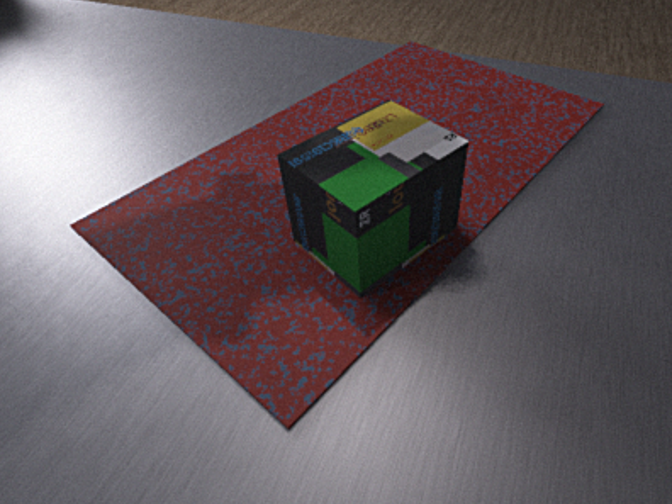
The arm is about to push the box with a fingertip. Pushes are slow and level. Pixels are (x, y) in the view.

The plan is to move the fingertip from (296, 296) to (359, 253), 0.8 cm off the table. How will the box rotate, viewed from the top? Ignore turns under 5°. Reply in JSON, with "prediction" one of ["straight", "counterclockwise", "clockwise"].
{"prediction": "counterclockwise"}
